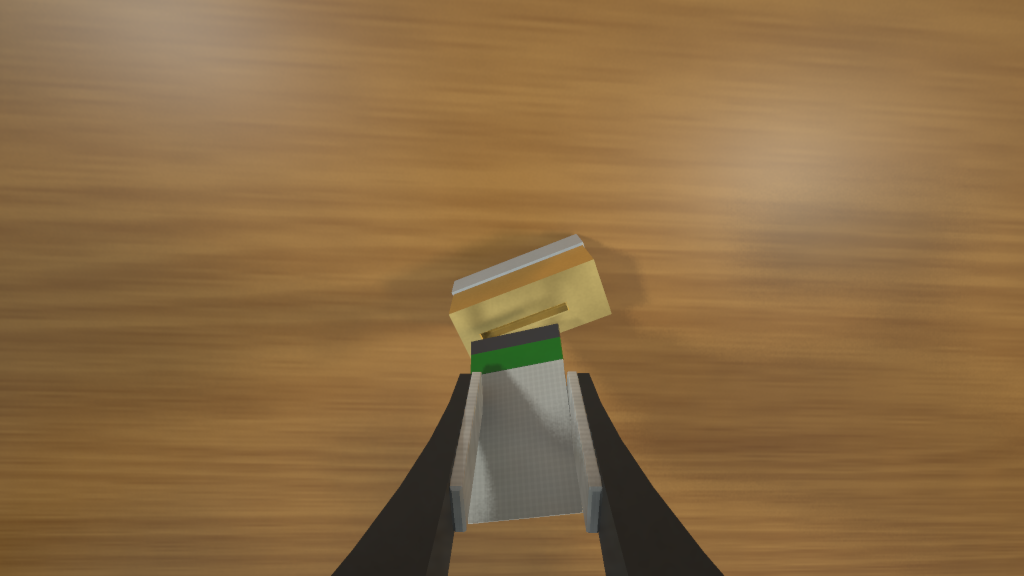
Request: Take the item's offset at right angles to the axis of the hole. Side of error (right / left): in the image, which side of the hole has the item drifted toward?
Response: Left

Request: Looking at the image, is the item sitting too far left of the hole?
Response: Yes

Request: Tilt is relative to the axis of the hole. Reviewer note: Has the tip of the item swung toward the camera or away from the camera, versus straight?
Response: The tip has swung 31° toward the camera.

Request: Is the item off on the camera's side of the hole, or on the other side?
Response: the camera's side

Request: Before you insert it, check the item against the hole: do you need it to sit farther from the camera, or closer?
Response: Farther

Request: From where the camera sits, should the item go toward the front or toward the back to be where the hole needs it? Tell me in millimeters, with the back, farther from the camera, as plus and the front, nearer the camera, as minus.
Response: +1 mm

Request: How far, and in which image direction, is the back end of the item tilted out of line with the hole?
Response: 4° to the left

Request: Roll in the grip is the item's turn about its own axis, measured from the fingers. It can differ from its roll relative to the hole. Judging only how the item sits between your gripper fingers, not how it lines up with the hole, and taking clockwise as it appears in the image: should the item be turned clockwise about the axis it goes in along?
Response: Yes
